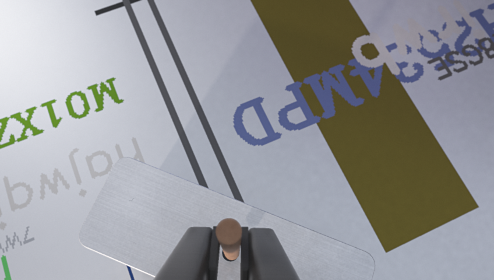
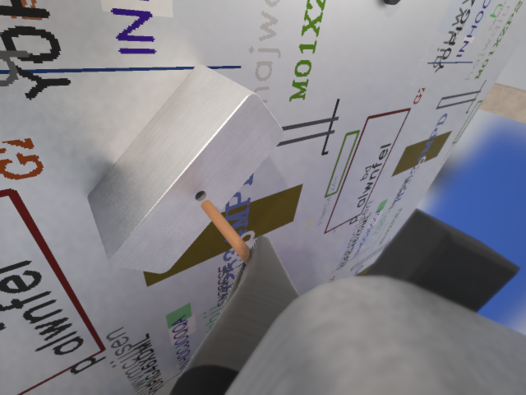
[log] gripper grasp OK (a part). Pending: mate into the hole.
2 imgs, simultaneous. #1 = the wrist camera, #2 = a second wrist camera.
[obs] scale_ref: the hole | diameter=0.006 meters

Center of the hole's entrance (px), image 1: x=230, y=252
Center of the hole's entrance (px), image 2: x=200, y=196
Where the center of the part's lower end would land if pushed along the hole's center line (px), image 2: x=200, y=197
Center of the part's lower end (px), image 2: x=205, y=204
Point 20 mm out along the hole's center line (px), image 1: x=229, y=248
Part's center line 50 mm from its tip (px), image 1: x=229, y=236
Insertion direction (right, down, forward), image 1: [-0.02, 0.33, 0.94]
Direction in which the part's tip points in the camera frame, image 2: [-0.59, -0.55, 0.59]
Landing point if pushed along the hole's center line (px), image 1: x=232, y=253
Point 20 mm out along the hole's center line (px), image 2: x=220, y=220
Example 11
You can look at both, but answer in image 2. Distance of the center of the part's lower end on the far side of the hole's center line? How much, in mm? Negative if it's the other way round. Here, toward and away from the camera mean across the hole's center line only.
0
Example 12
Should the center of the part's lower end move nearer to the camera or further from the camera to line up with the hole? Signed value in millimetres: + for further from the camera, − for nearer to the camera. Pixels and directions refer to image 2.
0
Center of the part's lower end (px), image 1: x=232, y=252
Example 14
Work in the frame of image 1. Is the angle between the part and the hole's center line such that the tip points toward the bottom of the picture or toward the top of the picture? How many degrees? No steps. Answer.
0°
